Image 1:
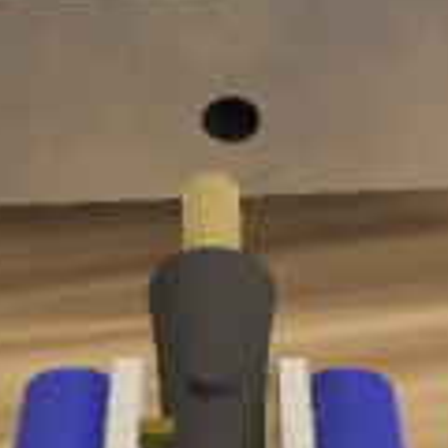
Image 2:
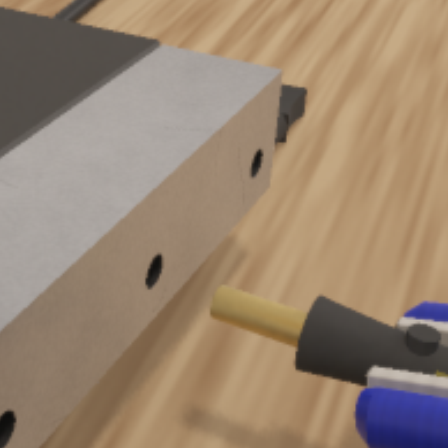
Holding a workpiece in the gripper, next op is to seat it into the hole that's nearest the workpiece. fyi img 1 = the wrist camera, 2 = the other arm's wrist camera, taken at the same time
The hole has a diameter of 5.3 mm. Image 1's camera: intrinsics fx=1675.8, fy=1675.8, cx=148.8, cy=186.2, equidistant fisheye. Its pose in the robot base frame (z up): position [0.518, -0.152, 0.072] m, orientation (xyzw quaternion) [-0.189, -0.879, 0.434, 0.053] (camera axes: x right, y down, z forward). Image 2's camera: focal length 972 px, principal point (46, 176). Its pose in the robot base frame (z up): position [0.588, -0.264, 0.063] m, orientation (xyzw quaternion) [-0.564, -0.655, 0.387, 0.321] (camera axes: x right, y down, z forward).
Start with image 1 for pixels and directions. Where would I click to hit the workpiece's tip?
(211, 194)
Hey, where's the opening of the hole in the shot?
(230, 120)
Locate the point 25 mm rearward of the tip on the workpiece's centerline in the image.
(212, 396)
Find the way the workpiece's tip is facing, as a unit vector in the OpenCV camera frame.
[0.02, -0.62, 0.79]
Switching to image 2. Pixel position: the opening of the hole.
(154, 271)
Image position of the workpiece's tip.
(217, 301)
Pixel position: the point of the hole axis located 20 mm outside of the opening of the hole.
(284, 315)
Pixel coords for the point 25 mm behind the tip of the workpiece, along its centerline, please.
(398, 362)
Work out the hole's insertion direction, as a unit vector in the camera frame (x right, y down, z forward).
[-0.84, -0.26, 0.48]
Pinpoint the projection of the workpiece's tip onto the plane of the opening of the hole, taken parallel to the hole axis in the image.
(148, 277)
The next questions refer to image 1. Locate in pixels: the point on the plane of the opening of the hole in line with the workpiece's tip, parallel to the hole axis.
(210, 121)
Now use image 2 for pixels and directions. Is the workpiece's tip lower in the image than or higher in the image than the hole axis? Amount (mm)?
lower, 1 mm
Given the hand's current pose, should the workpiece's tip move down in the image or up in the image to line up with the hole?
up
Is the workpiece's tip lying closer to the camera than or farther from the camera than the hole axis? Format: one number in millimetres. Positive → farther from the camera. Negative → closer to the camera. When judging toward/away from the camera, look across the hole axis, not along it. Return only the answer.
-1
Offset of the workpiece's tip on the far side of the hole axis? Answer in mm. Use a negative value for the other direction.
-1
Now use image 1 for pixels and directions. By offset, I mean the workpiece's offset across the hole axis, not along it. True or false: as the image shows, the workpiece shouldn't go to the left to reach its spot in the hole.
True
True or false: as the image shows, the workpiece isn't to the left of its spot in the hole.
False
